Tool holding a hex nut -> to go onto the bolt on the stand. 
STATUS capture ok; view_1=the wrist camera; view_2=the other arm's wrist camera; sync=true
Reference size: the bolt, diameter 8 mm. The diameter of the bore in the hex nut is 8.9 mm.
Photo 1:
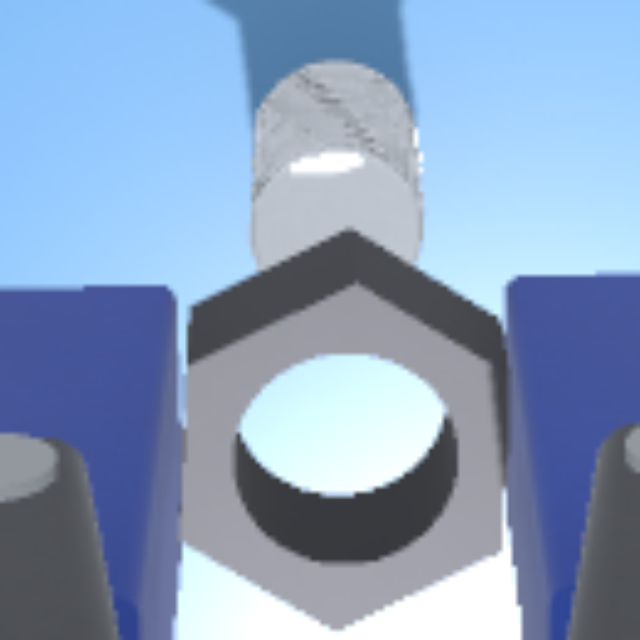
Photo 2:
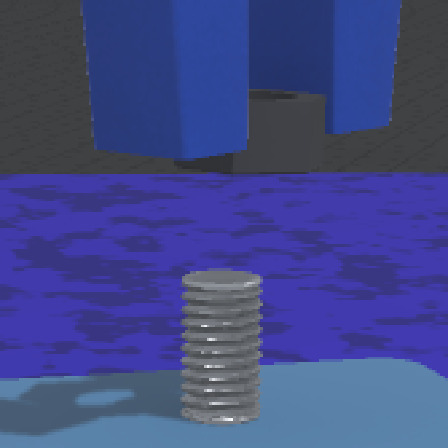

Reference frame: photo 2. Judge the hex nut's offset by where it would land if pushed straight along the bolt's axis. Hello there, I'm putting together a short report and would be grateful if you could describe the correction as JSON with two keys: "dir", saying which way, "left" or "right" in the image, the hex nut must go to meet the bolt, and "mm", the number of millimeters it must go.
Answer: {"dir": "left", "mm": 2.5}
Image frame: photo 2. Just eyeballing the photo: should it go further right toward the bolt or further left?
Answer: It should go further left.
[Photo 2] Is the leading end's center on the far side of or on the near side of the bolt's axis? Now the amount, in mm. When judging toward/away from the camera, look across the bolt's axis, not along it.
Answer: near side, 1.9 mm
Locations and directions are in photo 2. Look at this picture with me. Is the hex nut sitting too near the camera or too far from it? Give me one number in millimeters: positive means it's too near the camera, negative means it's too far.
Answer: +1.9 mm
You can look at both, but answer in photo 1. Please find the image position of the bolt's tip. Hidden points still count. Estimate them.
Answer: (336, 232)
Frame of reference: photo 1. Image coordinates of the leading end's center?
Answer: (339, 394)
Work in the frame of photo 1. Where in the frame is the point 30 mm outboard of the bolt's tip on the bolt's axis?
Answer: (340, 514)
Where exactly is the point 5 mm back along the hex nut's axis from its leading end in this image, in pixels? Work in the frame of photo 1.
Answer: (344, 442)
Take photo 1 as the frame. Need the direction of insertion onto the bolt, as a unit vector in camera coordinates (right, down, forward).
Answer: [-0.01, -0.23, 0.97]
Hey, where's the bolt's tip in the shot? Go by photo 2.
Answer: (222, 276)
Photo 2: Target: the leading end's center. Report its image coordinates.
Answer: (249, 166)
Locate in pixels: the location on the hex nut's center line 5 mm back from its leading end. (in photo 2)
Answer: (250, 114)
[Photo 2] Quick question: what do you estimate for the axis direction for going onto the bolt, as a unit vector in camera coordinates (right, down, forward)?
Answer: [0.00, 0.98, 0.19]
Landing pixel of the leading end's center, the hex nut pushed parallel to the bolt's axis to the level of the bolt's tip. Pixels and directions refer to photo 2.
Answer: (248, 280)
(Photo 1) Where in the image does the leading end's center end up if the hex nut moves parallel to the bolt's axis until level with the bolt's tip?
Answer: (338, 299)
